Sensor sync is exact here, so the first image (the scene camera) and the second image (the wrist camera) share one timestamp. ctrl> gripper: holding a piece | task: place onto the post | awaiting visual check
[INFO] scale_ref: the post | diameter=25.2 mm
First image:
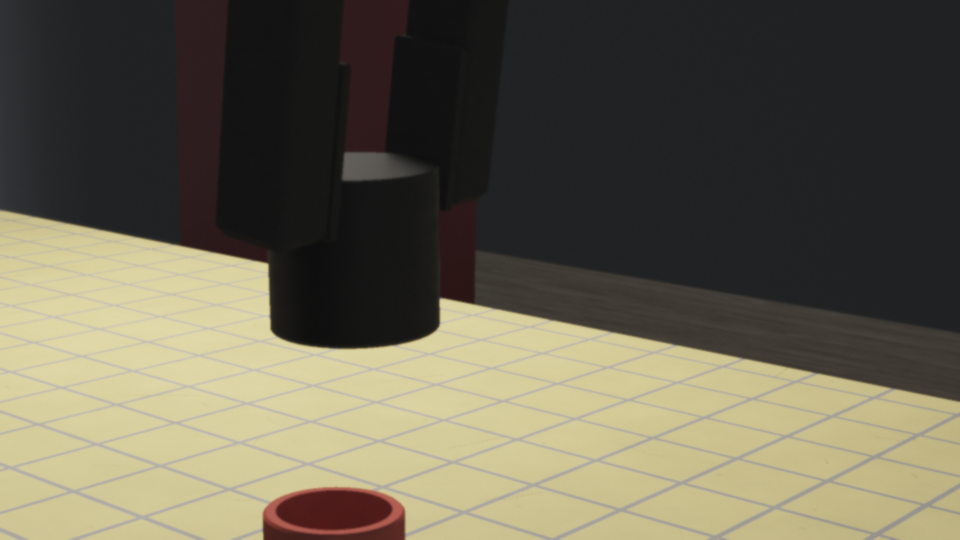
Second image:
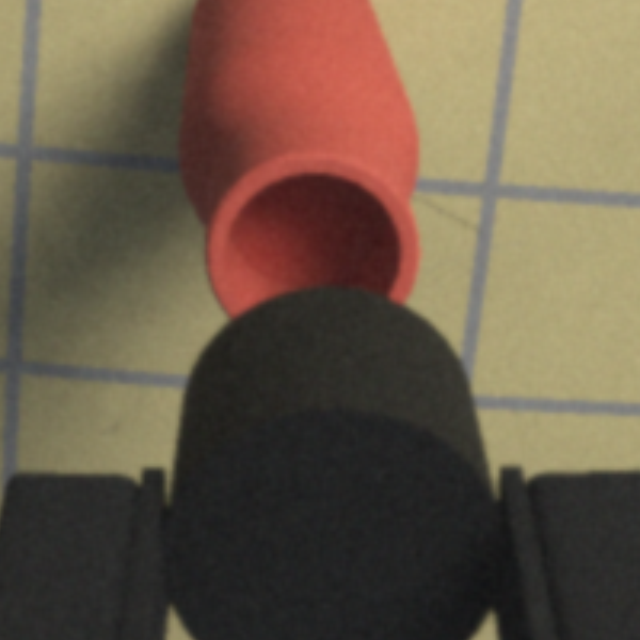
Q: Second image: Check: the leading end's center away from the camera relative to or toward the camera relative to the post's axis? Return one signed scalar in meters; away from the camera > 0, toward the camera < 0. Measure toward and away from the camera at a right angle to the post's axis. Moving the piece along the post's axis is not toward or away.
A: 0.005
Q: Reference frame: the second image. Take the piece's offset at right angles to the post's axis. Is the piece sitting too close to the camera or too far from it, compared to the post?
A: Too far
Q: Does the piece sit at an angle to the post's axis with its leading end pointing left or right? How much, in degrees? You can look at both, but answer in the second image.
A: 2° right
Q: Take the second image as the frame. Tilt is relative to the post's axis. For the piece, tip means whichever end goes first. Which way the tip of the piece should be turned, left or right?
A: It should be turned to the left.
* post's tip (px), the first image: (334, 509)
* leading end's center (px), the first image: (355, 326)
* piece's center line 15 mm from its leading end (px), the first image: (353, 240)
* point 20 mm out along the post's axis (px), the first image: (333, 400)
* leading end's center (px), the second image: (327, 420)
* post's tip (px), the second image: (313, 256)
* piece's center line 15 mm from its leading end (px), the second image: (330, 491)
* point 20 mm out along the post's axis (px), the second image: (321, 322)
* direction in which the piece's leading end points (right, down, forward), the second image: [0.00, -0.20, 0.98]
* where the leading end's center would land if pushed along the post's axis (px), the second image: (312, 295)
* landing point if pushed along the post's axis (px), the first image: (355, 515)
